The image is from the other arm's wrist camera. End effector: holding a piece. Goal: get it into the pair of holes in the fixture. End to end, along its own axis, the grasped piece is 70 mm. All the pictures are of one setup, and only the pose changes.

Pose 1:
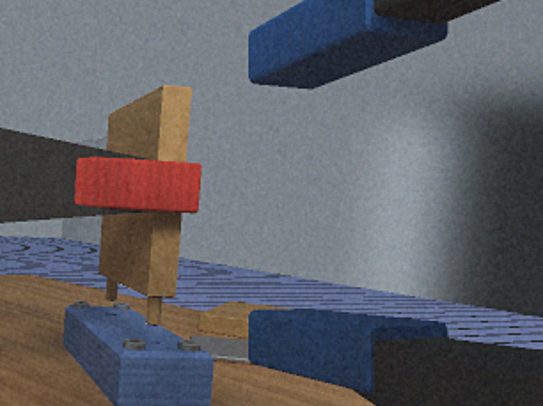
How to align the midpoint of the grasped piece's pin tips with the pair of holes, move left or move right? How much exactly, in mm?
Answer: 0.0 mm
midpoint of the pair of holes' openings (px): (128, 326)
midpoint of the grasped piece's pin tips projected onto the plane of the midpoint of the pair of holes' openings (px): (128, 326)

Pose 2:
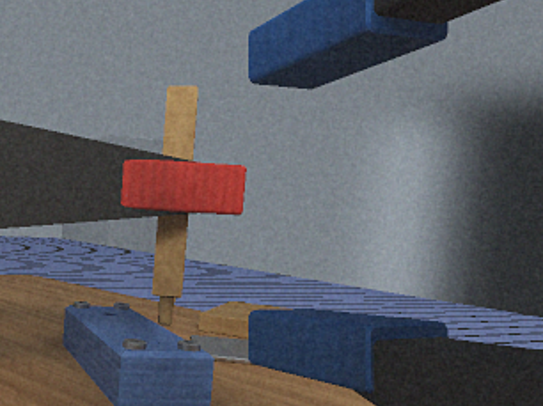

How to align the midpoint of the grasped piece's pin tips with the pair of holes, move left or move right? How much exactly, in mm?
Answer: 12.6 mm left
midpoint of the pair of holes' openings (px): (128, 326)
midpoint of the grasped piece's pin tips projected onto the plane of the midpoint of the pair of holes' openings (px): (166, 328)

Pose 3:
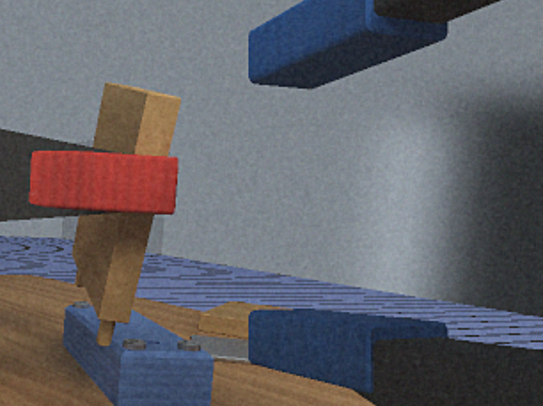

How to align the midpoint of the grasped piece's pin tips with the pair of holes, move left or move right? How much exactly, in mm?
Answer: 12.8 mm right
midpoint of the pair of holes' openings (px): (128, 326)
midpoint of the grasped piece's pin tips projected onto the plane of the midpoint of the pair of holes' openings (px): (89, 331)

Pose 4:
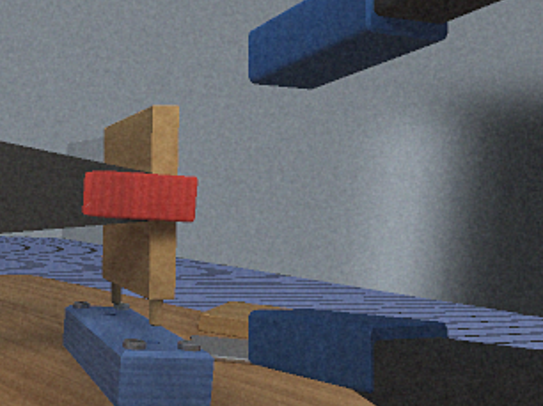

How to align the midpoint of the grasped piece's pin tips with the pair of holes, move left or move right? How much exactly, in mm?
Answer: 1.4 mm left
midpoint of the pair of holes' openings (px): (128, 326)
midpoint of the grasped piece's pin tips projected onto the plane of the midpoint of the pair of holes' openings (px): (133, 319)

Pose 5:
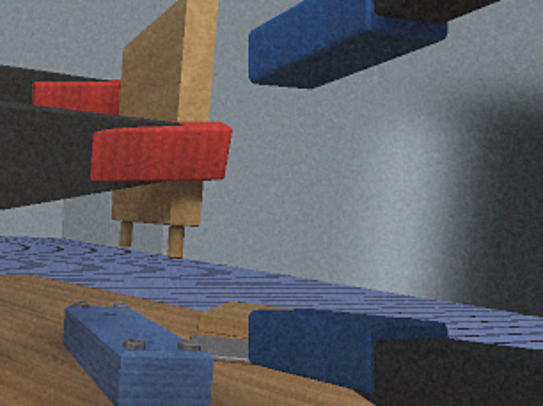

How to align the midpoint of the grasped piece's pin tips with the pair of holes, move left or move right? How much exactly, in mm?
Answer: 4.1 mm left
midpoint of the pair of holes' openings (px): (128, 326)
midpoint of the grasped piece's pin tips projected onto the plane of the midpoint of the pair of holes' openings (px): (140, 335)

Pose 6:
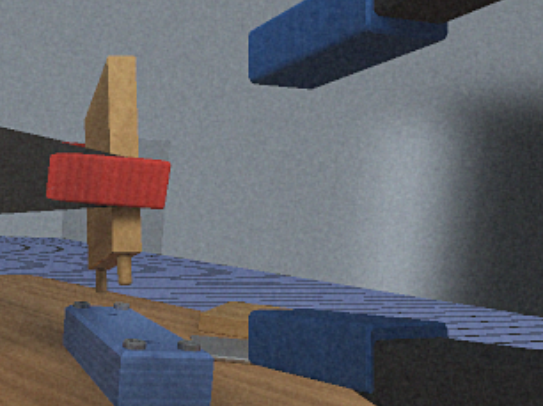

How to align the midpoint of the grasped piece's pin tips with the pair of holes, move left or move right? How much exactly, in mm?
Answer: 6.4 mm right
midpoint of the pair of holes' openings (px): (128, 326)
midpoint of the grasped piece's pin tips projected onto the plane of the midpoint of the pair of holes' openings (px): (109, 325)

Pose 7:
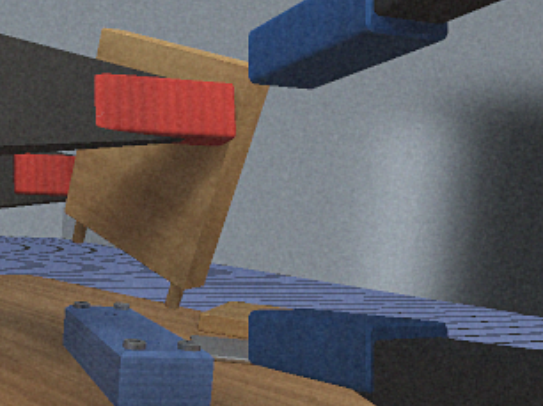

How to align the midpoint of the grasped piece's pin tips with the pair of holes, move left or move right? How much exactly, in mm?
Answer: 4.0 mm right
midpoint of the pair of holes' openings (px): (128, 326)
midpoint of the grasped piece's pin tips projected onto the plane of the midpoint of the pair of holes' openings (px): (116, 332)

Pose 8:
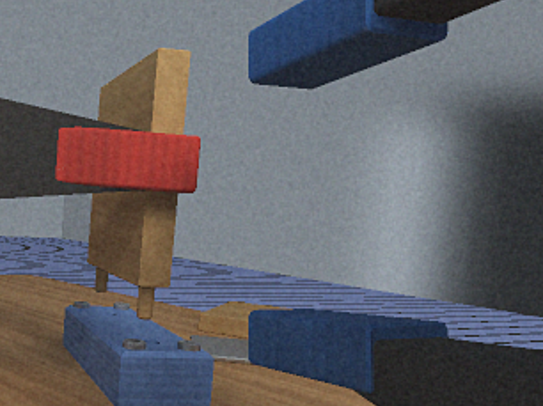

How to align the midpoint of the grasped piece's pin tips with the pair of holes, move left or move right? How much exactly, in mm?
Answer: 3.3 mm right
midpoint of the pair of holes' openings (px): (128, 326)
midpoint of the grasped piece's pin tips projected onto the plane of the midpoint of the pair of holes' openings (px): (117, 337)
